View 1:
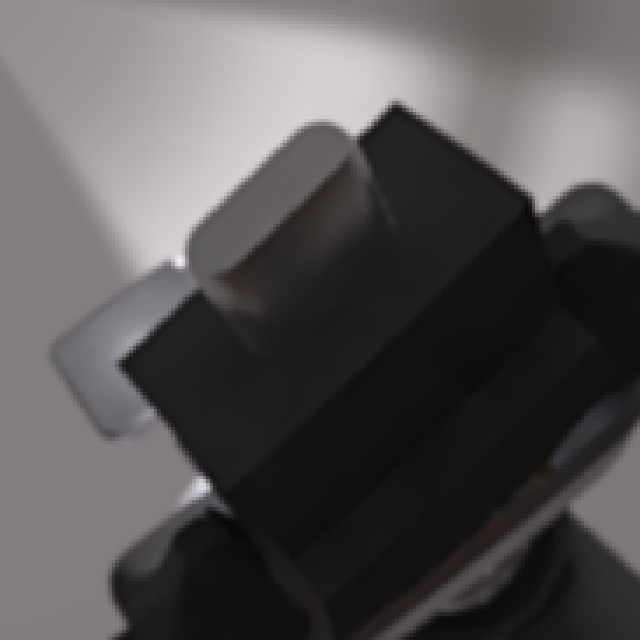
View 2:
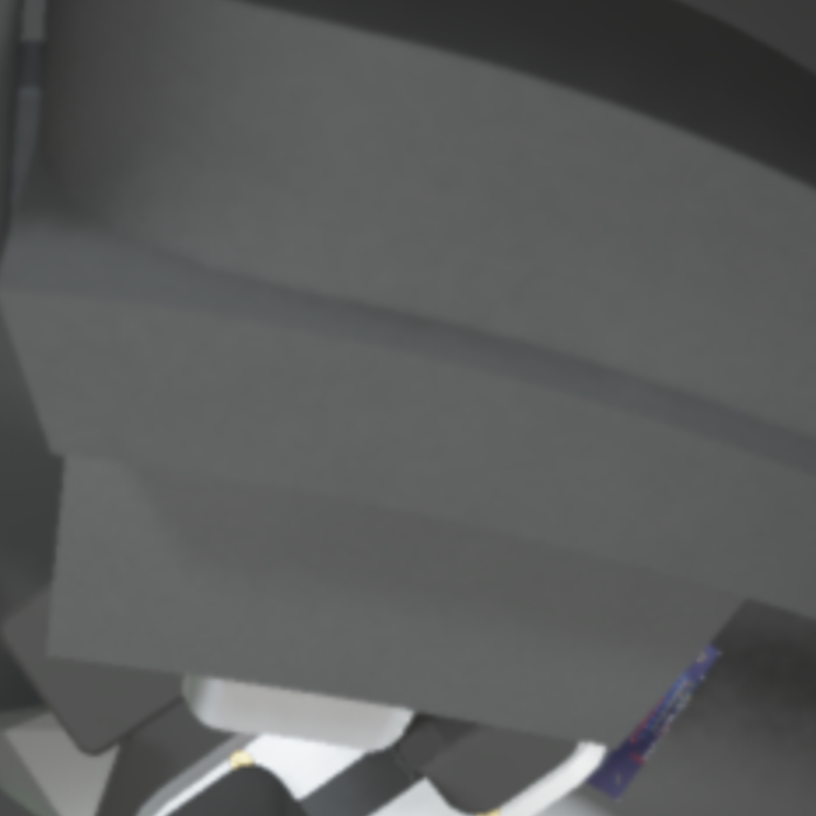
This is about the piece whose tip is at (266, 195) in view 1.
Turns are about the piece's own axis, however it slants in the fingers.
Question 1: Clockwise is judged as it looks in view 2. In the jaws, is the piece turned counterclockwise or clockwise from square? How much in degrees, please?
Clockwise, 5.5 degrees

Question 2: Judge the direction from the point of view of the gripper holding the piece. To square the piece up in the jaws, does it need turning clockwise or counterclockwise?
Counterclockwise

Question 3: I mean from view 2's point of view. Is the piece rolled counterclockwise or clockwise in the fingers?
Clockwise

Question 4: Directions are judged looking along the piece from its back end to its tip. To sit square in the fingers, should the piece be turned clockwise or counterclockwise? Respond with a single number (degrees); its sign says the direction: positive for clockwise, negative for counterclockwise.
-5.5
